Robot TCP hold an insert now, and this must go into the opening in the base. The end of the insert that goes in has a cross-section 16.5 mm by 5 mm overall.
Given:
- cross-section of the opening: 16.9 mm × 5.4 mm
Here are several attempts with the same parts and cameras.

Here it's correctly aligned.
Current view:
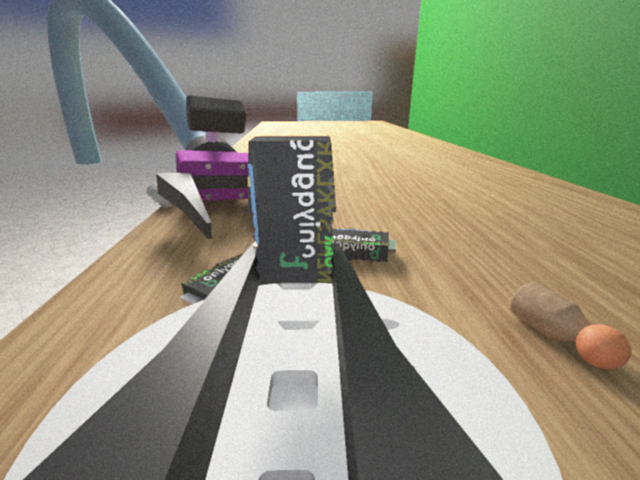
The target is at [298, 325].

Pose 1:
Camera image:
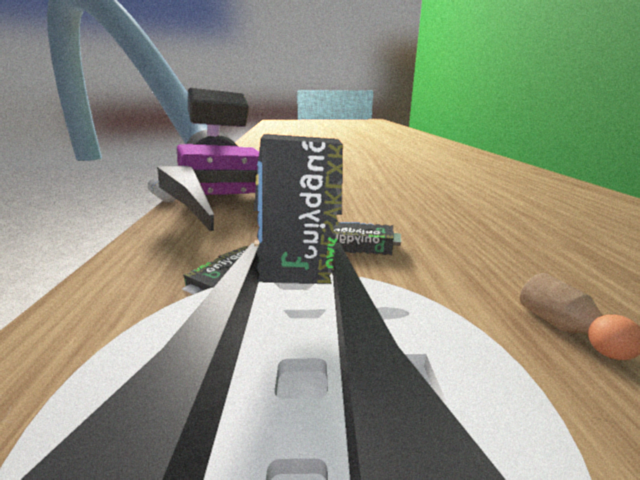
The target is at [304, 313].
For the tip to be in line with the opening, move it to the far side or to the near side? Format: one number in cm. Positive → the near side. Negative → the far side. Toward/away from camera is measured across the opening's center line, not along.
+0.15
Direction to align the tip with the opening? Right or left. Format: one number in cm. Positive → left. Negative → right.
-0.38
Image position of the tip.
[294, 286]

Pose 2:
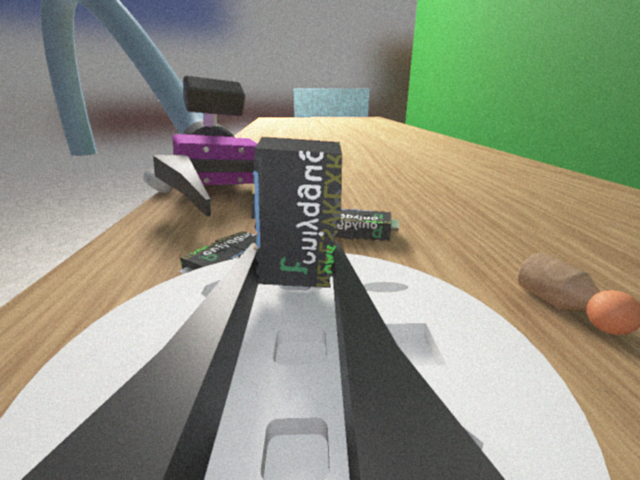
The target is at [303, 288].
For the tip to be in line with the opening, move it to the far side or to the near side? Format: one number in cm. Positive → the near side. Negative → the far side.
-0.01
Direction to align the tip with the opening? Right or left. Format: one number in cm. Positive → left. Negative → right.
-0.33
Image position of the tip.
[294, 285]

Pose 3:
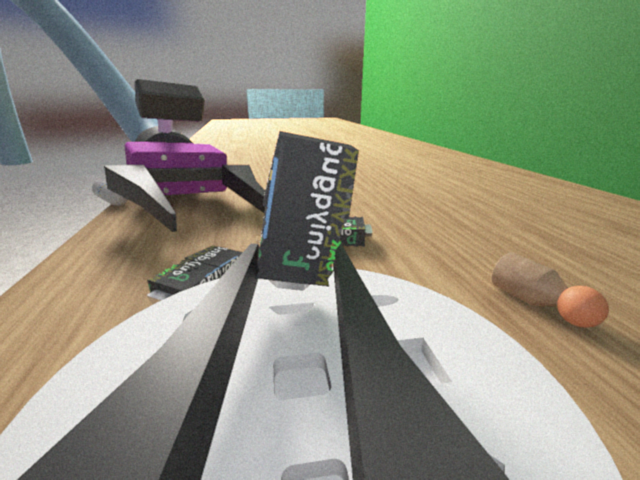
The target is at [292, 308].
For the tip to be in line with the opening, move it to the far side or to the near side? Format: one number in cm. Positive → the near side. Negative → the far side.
+0.64
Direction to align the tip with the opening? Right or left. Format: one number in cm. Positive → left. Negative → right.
-0.07
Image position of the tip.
[289, 286]

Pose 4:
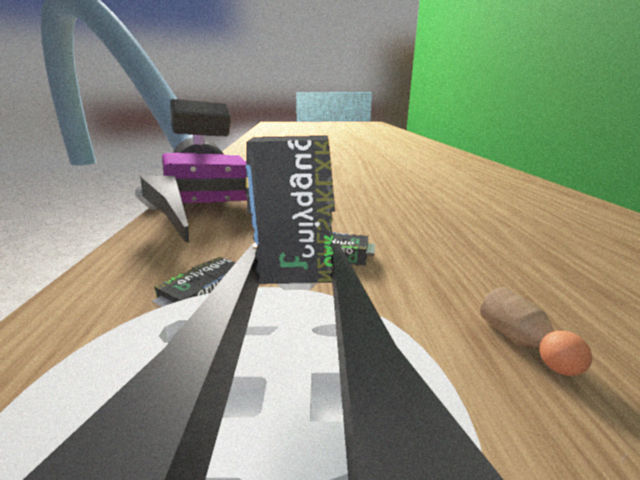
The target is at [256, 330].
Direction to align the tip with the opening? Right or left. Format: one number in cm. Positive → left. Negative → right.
+1.70
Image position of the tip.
[297, 286]

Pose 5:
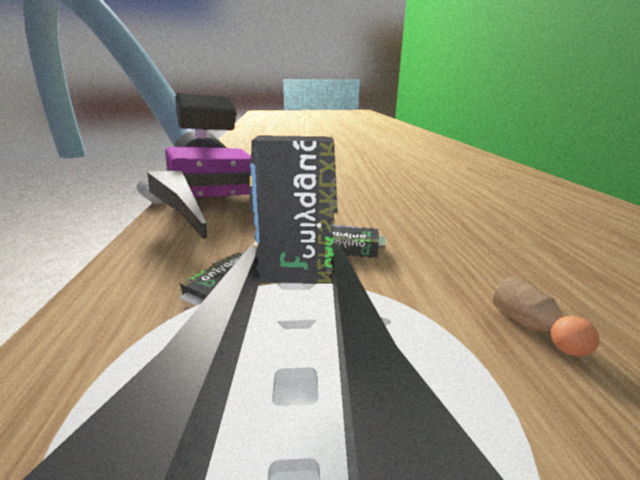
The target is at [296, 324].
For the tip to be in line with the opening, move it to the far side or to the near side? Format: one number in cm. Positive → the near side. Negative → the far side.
-0.66
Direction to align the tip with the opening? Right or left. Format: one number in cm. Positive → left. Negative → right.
+0.03
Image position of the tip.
[296, 286]

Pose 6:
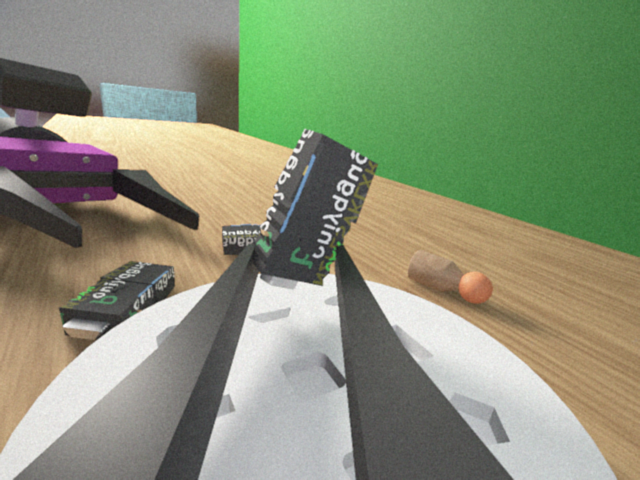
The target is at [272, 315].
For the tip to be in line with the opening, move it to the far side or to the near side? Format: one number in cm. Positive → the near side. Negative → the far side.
+0.52
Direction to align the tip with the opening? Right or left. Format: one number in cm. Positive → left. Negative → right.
+0.21
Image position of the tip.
[280, 284]

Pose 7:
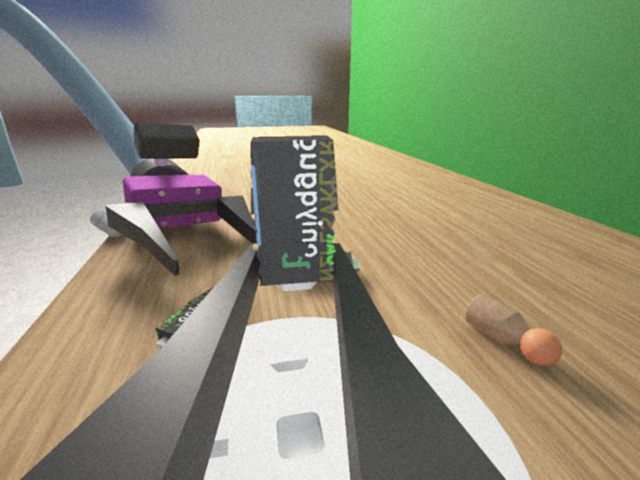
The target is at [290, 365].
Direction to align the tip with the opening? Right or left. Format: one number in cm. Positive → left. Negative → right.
+0.41
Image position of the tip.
[296, 286]
